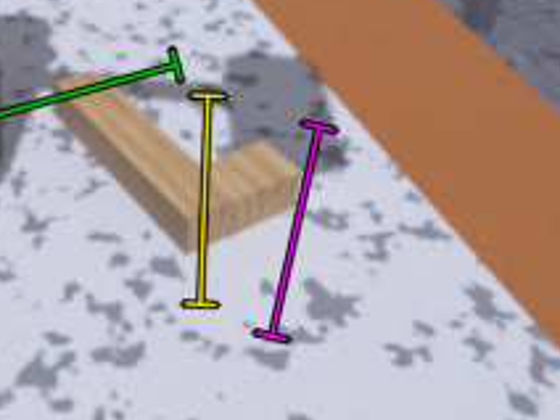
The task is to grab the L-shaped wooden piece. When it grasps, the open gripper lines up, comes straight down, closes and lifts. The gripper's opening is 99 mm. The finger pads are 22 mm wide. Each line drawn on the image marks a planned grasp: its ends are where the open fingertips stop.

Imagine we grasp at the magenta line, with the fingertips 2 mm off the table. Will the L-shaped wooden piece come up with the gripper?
No.
